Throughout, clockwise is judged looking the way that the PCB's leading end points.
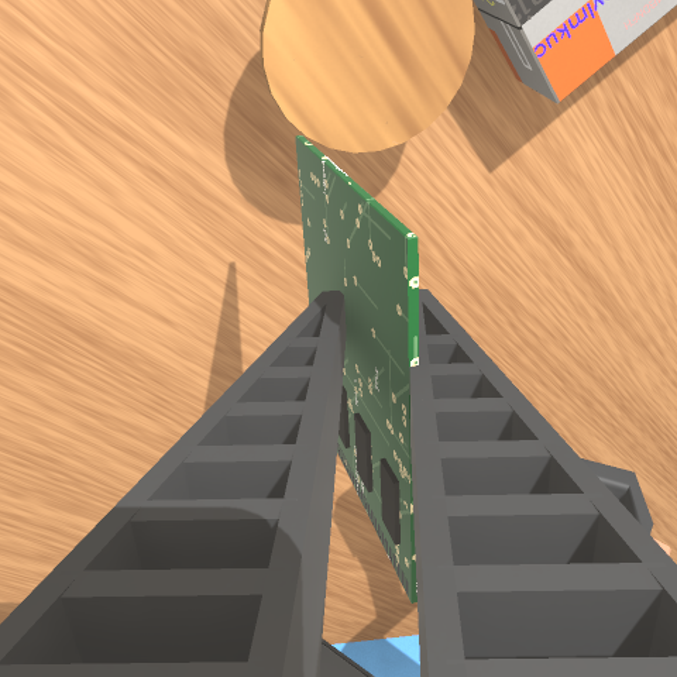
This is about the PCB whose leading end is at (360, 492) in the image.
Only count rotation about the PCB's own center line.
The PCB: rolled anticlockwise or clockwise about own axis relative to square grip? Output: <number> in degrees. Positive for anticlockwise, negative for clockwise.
21.1
